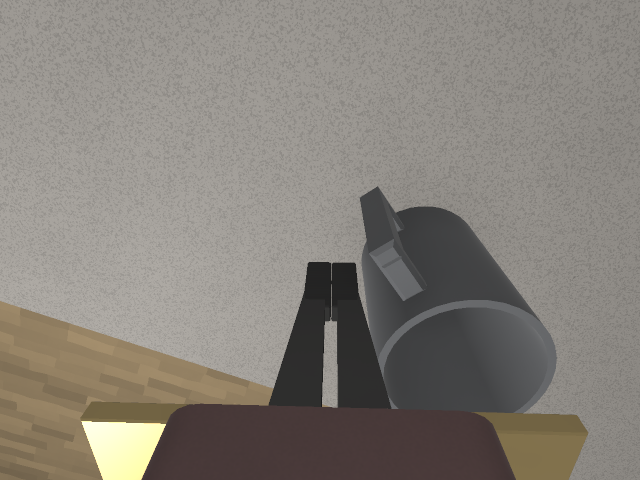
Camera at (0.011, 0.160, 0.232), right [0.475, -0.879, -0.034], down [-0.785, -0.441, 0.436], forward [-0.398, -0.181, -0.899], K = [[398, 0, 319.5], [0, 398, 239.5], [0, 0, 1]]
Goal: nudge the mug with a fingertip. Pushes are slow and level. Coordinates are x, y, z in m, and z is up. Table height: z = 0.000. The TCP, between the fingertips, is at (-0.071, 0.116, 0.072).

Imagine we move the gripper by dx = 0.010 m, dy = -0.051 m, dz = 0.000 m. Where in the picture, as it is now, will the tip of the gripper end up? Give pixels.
(435, 298)

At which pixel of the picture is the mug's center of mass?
(428, 290)

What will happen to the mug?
It slides, and turns clockwise by about 25° (seen from above).
